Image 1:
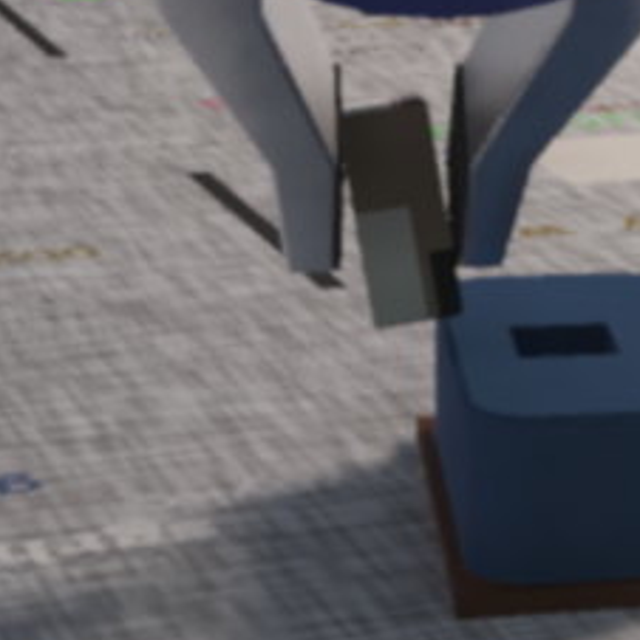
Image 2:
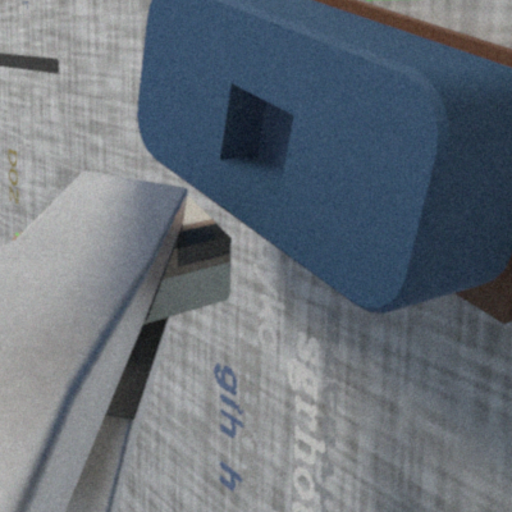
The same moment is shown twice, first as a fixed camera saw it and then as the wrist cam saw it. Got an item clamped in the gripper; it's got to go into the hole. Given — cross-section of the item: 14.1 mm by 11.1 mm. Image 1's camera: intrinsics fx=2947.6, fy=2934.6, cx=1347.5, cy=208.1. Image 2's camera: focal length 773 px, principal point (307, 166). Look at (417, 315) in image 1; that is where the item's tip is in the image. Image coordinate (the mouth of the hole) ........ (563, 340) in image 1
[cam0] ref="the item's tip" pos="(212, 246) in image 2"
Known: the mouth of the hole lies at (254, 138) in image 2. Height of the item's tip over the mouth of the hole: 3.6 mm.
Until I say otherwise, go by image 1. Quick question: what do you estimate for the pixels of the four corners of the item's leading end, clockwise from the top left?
(375, 315), (453, 302), (459, 315), (379, 329)

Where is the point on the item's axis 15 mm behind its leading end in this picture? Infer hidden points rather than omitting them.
(397, 201)

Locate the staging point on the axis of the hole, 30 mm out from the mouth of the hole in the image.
(563, 116)

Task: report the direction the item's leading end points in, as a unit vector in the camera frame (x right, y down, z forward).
[0.12, 0.98, 0.15]

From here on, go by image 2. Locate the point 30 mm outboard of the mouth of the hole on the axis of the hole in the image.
(62, 153)

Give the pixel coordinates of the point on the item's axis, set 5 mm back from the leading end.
(182, 253)

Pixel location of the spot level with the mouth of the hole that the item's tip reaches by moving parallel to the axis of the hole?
(231, 242)

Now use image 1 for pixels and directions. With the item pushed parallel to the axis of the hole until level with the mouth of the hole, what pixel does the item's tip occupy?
(417, 342)

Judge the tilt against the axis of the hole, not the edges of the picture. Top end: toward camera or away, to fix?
toward

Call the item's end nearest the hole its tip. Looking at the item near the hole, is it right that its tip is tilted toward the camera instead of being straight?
Yes

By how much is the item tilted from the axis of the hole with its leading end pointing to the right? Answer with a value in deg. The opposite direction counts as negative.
+9

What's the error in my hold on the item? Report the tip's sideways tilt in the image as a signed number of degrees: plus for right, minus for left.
9°

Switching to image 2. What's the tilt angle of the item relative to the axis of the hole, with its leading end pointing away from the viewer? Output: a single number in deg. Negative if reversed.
-10

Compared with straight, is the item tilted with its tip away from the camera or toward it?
It's tilted with its tip toward the camera.
